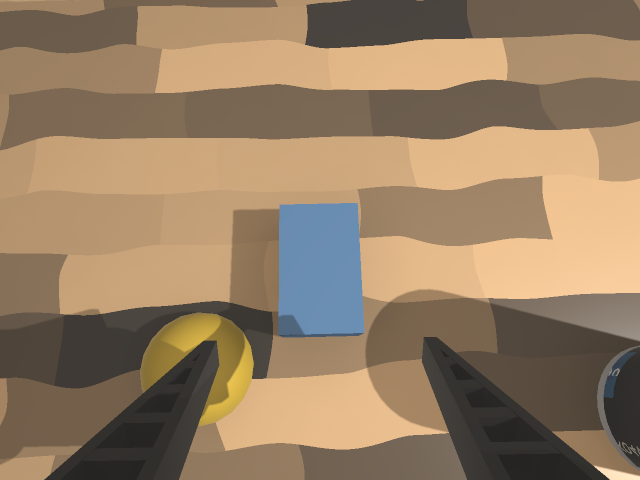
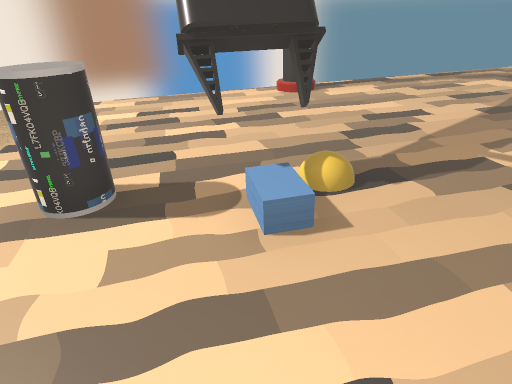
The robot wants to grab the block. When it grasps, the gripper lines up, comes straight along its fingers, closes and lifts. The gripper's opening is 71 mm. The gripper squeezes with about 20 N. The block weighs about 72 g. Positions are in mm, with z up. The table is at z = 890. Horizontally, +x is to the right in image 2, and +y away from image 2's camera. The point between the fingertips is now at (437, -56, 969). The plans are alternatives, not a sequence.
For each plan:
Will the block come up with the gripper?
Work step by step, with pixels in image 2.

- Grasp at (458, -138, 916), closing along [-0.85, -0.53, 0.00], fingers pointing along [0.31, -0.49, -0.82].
Open fingertips: (254, 223) and (332, 194)
Their height above the table: 26 mm
Way in: clear.
The fingers overlap it by 8 mm from their tips.
They meet a corner or a slope.
That's too steep for friction to hold.
Answer: No.

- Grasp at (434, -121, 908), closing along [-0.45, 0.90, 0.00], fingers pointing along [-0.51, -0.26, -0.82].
Open fingertips: (244, 189) and (287, 229)
Their height above the table: 18 mm
Way in: a finger hits the block at (258, 173).
Answer: No.
